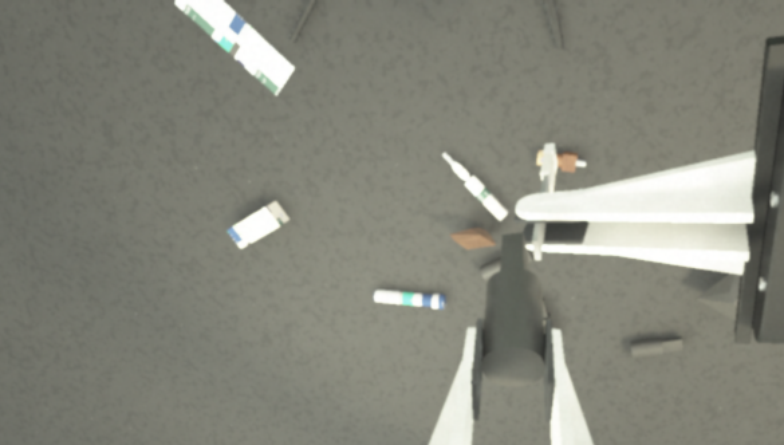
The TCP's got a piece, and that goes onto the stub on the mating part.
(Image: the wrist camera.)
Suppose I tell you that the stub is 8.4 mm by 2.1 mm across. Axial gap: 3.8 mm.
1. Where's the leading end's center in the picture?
[515, 247]
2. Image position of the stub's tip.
[536, 250]
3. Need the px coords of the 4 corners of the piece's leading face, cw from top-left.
[501, 234], [523, 231], [529, 260], [508, 262]
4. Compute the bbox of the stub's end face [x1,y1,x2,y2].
[532, 241, 540, 260]
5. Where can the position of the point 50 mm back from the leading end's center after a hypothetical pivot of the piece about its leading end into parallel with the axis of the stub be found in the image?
[497, 335]
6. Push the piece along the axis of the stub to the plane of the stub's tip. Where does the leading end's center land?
[516, 242]
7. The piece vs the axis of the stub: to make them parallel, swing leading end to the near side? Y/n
No
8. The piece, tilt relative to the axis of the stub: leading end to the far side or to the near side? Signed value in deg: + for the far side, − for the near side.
-8
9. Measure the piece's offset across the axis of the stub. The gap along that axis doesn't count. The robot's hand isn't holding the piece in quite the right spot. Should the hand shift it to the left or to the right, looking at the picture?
It should shift it to the right.
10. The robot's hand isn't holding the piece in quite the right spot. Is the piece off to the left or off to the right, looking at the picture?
It's off to the left.
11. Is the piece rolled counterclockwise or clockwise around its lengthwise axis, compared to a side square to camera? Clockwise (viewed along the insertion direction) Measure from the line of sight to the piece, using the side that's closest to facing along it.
Counterclockwise
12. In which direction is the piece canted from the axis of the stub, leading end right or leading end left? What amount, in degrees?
Left, 7 degrees
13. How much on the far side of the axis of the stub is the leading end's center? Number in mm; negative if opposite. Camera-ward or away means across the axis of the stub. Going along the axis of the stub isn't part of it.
-2.2
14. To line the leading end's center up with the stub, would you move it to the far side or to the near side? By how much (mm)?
Far side, 2.2 mm
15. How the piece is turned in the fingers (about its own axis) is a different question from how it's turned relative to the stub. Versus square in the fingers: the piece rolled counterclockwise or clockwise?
Counterclockwise
